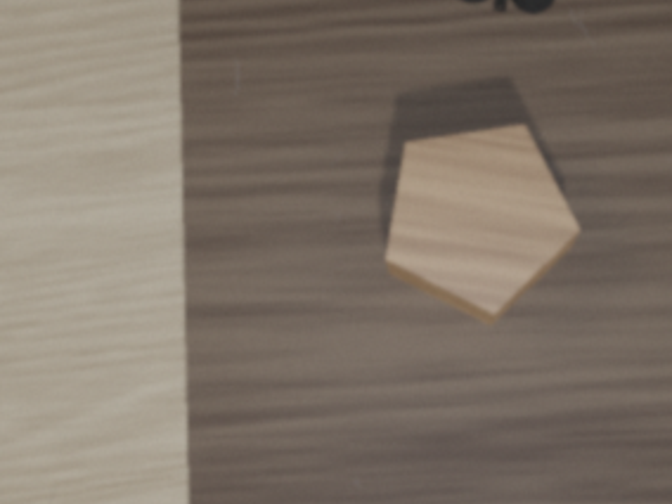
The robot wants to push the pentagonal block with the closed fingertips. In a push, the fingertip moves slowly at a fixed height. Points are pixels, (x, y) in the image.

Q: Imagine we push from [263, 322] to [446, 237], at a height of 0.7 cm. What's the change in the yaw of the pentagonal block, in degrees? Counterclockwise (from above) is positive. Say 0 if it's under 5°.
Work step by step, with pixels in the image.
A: In the image, it goes mostly right.
The center of mass is at [477, 222].
The push's line passes through the center of mass.
Pushing right, through the center of mass, slides it with almost no turn.
Answer: 0
